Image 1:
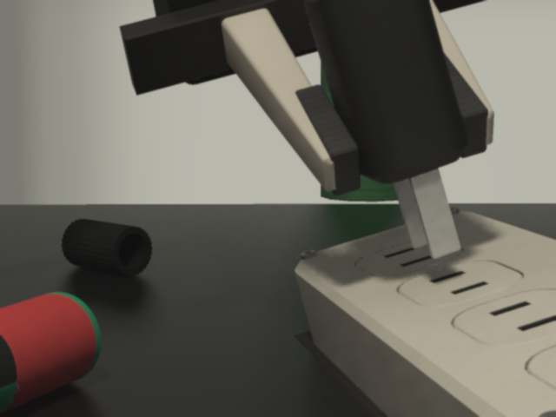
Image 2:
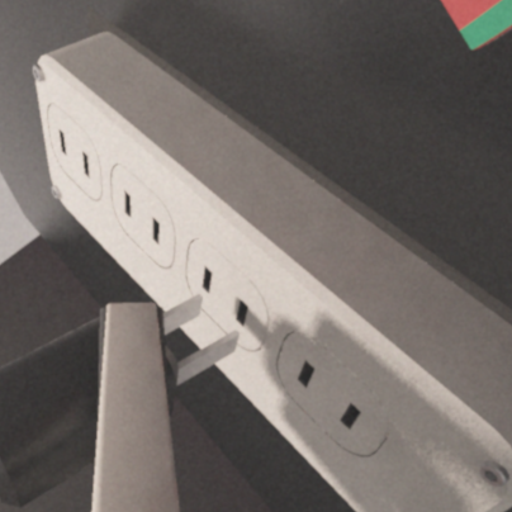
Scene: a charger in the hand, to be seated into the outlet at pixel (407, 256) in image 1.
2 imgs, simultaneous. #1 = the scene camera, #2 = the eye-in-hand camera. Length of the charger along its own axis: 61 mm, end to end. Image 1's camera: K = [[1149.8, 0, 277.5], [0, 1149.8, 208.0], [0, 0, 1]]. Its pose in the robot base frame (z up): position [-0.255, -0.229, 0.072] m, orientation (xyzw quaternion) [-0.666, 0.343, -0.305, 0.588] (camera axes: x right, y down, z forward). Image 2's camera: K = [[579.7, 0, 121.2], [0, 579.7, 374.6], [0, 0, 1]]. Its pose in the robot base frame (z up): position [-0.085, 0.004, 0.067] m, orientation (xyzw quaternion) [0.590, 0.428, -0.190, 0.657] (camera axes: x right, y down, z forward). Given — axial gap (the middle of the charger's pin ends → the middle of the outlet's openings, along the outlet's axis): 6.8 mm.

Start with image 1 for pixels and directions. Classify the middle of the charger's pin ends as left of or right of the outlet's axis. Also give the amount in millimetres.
Right, 6.6 mm
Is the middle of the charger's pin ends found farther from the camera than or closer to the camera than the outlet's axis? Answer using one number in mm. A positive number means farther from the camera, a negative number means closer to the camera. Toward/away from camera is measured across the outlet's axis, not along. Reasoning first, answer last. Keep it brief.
Image 1: leading end at (436, 249), outlet at (407, 256)
Image 2: leading end at (218, 321), outlet at (327, 394)
Let g be the gap along the axis, d the offset away from image 1's camera, and s the offset to the right in image 1
s ≈ 6.6 mm
In image 1 it looks 0.2 mm out along the axis: 0.97 g + 0.24 d = 0.2
In image 2 it looks -27.1 mm across the axis (down is positive): 1.0 d - 0.02 s = -27.1
Solving: g = 6.9 mm, d = -27.0 mm
So: -27.0
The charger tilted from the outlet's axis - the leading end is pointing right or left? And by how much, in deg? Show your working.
Leading end at (436, 249)
50 mm back along its center line: (371, 23)
If it were straight, that would be at (381, 20)
The difference has a component of 10.1 px left
At about 4.87 px/mm, that's 10.1 / 4.87 = 2.1 mm
Its back end leans asin(2.1 / 50) = 2° that way, so its leading end points right
So: Right, 2°
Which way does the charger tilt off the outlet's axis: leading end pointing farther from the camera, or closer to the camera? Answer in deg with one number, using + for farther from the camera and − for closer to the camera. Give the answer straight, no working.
1
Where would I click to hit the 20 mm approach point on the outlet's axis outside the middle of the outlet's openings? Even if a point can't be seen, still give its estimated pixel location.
(388, 176)
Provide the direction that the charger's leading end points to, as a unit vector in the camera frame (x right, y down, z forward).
[0.29, 0.94, 0.18]
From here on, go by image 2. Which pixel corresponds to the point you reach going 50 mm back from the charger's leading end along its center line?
(24, 430)
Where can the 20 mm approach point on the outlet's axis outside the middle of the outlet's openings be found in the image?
(255, 444)
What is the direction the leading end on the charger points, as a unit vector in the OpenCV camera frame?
[0.83, -0.46, 0.32]
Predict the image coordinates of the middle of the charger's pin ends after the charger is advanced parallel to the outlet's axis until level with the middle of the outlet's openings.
(240, 308)
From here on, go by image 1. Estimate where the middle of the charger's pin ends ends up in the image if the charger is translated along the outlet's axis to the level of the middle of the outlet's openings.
(443, 279)
